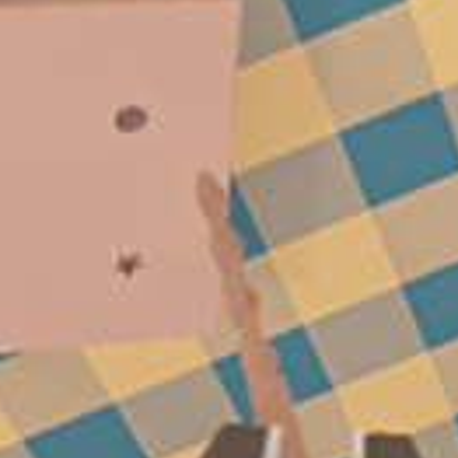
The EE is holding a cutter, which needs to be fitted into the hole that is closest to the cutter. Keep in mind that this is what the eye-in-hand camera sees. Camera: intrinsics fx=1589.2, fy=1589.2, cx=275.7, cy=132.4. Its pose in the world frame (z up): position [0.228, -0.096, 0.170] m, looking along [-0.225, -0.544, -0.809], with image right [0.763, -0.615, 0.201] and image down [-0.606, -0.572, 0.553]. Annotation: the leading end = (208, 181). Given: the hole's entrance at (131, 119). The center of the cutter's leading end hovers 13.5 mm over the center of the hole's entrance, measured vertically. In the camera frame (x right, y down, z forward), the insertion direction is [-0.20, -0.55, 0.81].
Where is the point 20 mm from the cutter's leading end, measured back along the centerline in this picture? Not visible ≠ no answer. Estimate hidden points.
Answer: (241, 297)
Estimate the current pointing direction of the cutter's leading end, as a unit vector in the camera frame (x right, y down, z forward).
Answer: [-0.20, -0.55, 0.81]
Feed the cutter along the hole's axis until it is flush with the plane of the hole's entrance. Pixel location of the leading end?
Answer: (189, 114)
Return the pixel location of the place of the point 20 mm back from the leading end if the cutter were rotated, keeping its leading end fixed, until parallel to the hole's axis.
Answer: (241, 297)
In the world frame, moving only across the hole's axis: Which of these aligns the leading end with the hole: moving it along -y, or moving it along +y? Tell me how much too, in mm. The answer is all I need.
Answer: 4 mm +y
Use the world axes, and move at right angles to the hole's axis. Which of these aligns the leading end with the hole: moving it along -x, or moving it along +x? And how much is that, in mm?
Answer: 5 mm -x
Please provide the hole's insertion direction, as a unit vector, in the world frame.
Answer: [0.00, 0.00, -1.00]
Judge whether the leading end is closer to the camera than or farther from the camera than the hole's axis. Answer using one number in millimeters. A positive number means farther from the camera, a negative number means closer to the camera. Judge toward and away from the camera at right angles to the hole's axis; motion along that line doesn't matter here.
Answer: 1
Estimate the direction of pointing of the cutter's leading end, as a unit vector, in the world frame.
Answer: [0.00, 0.00, -1.00]
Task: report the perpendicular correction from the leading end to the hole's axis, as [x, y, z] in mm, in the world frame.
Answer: [-5.2, 4.3, 0.0]
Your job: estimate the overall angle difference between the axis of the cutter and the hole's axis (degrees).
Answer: 0
